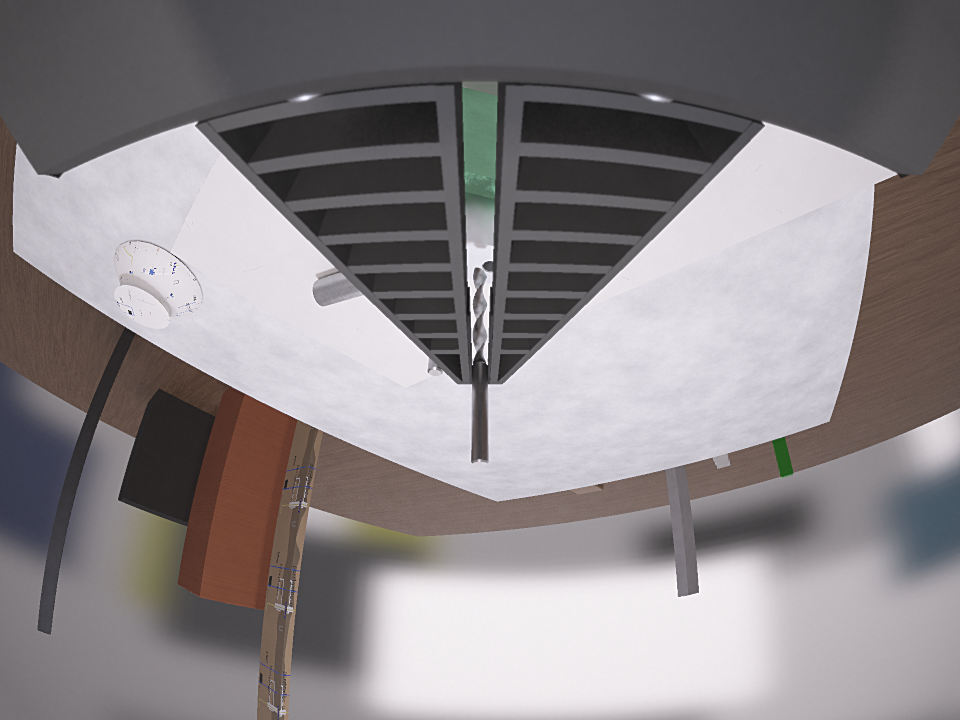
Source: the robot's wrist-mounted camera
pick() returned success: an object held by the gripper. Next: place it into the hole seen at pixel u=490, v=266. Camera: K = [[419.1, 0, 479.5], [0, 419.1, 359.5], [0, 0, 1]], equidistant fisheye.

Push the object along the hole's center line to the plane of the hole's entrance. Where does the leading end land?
[481, 248]
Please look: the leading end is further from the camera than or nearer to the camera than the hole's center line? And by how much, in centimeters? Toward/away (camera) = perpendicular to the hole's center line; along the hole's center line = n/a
1.0 cm nearer
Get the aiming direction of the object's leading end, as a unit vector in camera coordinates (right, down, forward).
[0.00, -0.87, 0.49]
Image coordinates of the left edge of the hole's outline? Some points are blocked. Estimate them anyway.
[483, 266]
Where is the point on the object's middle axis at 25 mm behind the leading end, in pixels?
[480, 328]
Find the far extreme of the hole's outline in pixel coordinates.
[489, 271]
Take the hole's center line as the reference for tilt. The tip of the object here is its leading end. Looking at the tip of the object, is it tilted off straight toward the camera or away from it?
Toward
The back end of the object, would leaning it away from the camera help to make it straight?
No
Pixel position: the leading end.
[480, 270]
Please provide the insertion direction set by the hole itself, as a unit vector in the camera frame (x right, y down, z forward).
[0.03, -0.84, 0.54]
